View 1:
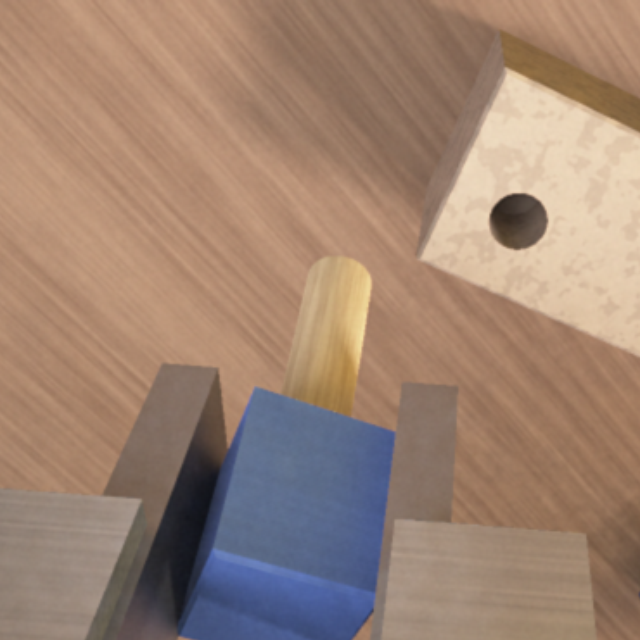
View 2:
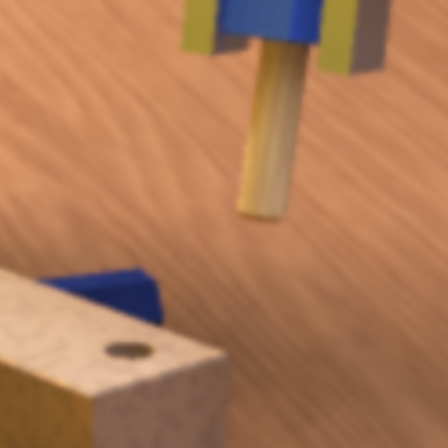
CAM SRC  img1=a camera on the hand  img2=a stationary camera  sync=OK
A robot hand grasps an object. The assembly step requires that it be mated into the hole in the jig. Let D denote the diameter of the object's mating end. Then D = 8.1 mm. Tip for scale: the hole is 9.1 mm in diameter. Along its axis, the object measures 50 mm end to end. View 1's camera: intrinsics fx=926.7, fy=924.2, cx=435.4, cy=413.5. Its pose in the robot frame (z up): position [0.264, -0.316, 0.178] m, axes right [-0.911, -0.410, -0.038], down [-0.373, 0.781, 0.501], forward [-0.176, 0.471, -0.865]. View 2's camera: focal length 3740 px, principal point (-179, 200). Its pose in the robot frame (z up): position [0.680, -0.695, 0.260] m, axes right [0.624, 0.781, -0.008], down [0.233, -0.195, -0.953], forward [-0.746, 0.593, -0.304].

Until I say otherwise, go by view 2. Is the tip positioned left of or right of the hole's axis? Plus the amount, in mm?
21.6 mm right
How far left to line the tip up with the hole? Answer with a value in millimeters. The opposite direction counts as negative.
+21.6
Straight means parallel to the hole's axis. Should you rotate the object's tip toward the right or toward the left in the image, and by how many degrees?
Toward the right, 7°
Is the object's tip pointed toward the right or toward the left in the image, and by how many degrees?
Toward the left, 7°
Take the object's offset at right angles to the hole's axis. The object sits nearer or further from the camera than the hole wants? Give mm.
Nearer, 10.1 mm.
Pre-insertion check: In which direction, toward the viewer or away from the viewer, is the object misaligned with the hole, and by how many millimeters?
Toward the viewer, 10.1 mm
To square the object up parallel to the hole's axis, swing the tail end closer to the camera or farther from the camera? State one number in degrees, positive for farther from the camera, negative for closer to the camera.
-15
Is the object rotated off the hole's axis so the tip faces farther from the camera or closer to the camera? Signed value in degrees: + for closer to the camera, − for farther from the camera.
+15
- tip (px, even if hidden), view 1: (340, 276)
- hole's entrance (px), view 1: (518, 221)
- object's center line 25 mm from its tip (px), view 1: (313, 417)
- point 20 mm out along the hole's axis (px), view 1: (524, 269)
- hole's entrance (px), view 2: (129, 350)
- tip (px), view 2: (260, 220)
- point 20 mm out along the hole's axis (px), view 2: (131, 240)
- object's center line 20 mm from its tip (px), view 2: (277, 102)
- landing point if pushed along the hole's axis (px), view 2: (256, 374)
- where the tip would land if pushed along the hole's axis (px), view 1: (363, 209)
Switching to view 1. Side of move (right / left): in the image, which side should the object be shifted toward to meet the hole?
Right
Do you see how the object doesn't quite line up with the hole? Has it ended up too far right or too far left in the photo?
It's ended up too far left.
